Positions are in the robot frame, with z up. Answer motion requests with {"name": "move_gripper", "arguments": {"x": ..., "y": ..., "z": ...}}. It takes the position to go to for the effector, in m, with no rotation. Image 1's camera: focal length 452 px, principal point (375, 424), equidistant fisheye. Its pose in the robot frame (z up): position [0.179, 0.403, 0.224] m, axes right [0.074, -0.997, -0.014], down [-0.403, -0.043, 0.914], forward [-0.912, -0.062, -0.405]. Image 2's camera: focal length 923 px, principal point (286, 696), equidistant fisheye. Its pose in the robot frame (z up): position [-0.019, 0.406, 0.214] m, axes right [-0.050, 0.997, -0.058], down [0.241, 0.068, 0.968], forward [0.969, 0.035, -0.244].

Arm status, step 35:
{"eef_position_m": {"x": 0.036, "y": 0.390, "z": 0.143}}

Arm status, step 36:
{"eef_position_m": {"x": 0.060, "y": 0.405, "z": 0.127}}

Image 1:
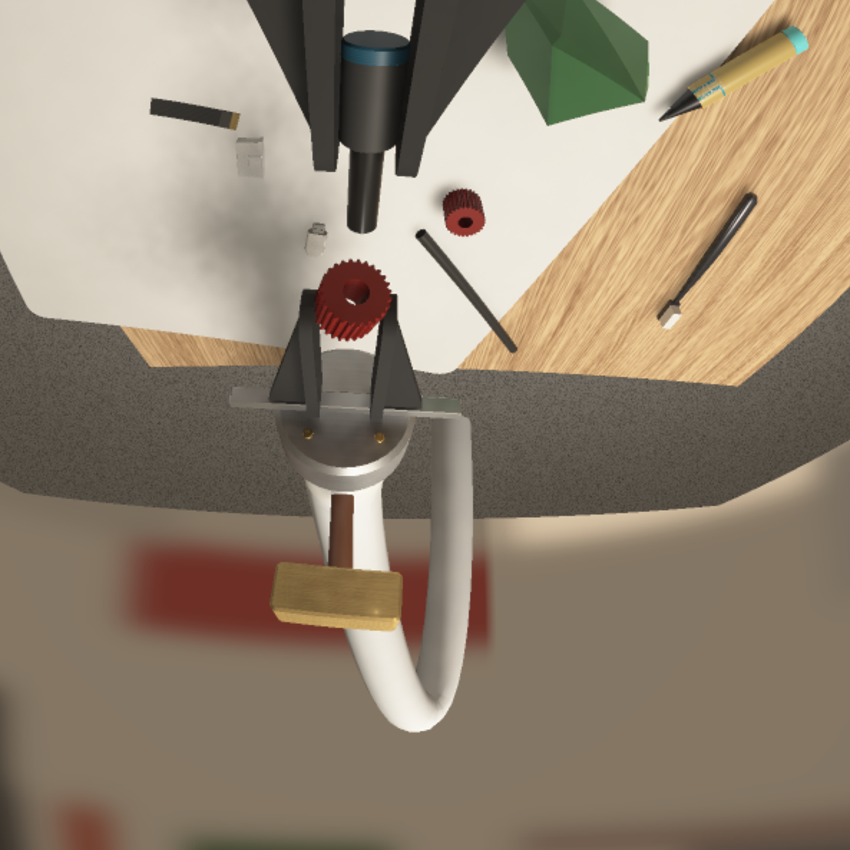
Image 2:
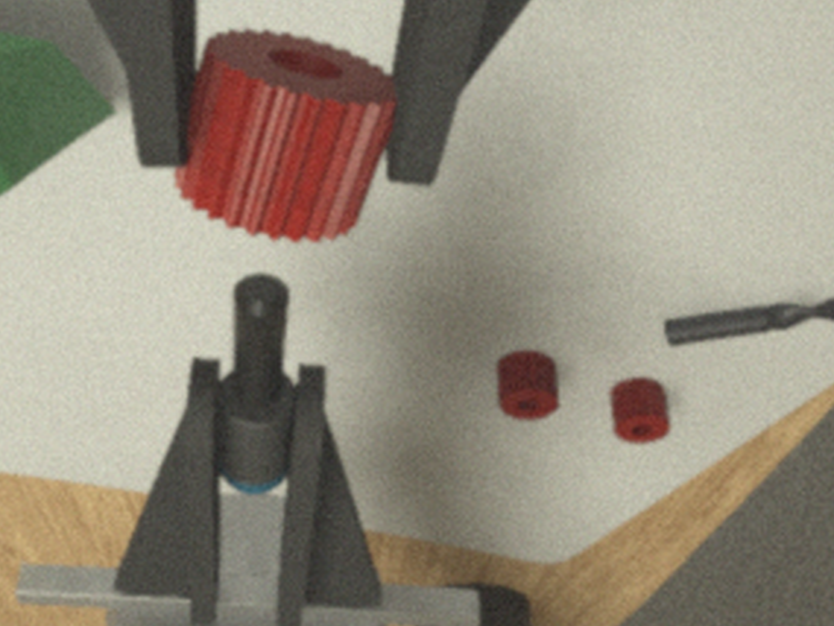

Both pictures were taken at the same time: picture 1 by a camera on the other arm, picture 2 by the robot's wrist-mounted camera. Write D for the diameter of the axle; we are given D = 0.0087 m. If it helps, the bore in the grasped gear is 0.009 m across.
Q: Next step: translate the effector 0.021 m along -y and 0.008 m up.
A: {"name": "move_gripper", "arguments": {"x": 0.060, "y": 0.384, "z": 0.135}}
